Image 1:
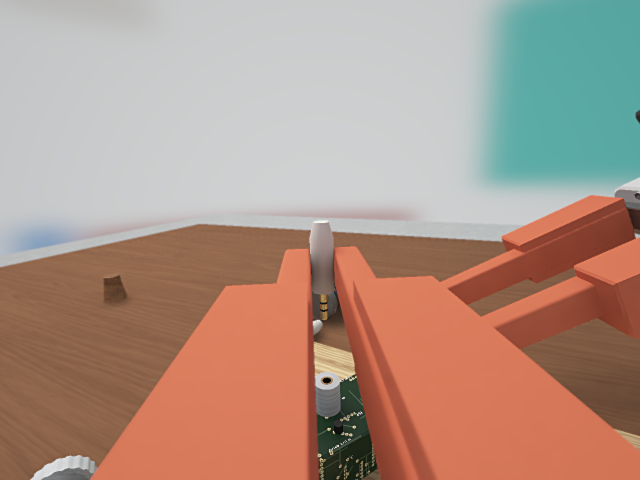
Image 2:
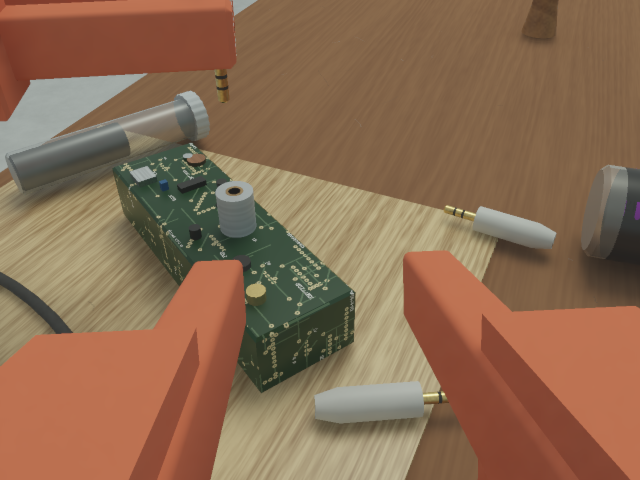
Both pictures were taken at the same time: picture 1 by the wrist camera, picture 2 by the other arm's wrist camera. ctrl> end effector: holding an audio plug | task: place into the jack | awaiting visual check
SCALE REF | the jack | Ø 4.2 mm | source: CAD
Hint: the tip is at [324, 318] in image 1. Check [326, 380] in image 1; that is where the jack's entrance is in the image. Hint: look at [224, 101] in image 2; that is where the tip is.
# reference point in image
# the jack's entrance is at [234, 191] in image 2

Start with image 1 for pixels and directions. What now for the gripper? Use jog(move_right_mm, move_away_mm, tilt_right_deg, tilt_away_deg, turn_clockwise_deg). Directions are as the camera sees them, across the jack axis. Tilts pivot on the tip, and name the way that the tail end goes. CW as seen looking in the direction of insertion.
jog(0.1, 0.0, 0, 0, 0)
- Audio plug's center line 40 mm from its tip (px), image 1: [321, 233]
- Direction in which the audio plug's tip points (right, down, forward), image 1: [0.04, 0.97, 0.22]
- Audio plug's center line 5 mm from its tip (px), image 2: [222, 85]
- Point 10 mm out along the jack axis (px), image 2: [231, 165]
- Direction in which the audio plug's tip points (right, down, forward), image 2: [0.01, 0.78, 0.62]
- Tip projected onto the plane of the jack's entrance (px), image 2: [234, 190]
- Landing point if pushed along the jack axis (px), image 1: [326, 380]
